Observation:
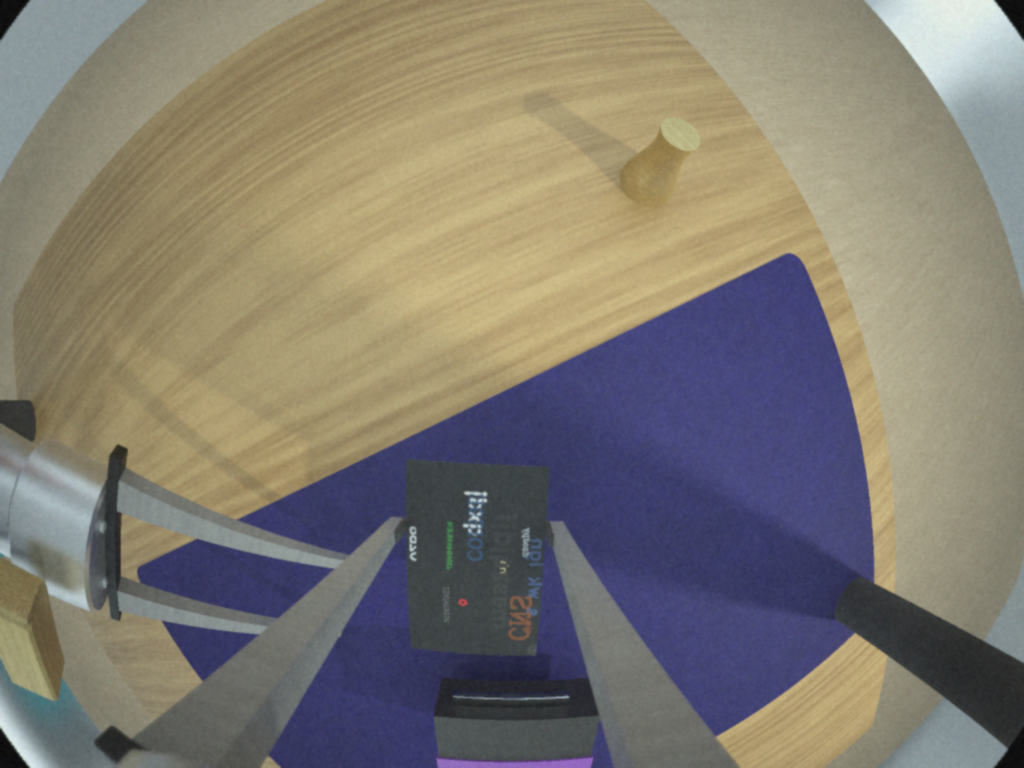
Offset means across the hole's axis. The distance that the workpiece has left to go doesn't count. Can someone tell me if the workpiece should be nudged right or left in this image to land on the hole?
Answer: It should be nudged right.
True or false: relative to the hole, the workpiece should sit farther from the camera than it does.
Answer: True
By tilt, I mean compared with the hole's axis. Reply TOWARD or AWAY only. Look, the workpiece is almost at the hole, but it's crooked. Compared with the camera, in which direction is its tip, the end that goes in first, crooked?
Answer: TOWARD
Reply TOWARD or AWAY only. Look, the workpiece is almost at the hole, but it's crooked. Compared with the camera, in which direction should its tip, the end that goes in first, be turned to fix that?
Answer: AWAY
